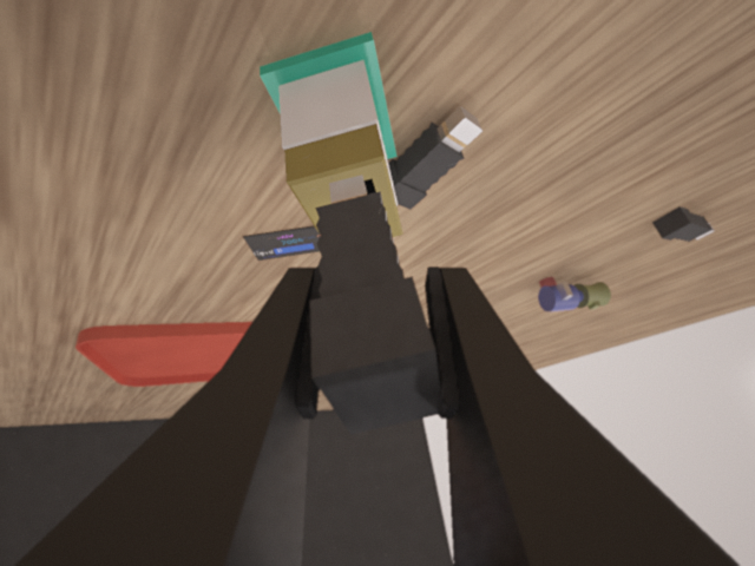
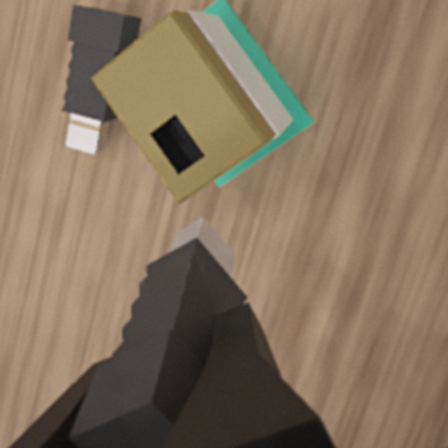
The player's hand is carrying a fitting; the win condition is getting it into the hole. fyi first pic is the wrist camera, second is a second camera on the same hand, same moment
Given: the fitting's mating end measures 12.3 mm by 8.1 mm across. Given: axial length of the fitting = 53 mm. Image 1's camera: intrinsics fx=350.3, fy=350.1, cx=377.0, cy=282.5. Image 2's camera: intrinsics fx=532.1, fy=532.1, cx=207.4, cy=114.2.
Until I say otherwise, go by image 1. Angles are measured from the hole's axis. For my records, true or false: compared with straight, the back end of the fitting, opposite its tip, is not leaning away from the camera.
True
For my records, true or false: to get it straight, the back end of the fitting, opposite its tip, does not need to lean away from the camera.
False
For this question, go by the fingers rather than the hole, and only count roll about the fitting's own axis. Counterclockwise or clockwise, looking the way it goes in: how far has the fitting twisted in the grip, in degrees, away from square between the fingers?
counterclockwise, 11 degrees
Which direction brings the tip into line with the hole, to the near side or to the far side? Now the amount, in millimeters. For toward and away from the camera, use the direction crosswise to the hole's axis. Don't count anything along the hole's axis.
23 mm to the far side
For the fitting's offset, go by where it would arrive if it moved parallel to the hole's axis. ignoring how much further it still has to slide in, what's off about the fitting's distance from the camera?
it's too close
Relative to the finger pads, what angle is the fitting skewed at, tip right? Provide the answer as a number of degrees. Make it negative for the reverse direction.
-8
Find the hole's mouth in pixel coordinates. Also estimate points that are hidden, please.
[362, 196]
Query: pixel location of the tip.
[351, 199]
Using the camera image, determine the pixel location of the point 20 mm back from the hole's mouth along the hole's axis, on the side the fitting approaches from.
[371, 246]
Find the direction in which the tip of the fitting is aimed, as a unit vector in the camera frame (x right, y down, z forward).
[-0.15, -0.71, 0.69]
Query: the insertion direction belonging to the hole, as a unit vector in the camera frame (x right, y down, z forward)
[-0.16, -0.88, 0.44]
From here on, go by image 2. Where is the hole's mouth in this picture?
[176, 144]
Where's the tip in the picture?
[206, 242]
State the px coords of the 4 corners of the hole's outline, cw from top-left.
[149, 133], [175, 113], [205, 156], [178, 175]
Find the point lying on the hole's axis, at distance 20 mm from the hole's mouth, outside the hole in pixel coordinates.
[148, 159]
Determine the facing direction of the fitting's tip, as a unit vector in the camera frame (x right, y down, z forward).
[0.14, -0.39, 0.91]
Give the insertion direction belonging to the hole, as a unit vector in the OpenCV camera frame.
[0.28, -0.13, 0.95]
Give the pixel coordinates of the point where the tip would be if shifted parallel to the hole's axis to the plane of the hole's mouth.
[227, 215]
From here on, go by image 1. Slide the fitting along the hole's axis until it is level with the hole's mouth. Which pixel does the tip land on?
[342, 142]
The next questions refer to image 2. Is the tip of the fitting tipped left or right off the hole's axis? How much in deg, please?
8 degrees left
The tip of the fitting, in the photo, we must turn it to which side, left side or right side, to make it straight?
right
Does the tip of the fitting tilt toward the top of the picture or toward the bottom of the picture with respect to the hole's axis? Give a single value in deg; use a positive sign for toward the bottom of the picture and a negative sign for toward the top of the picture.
-15
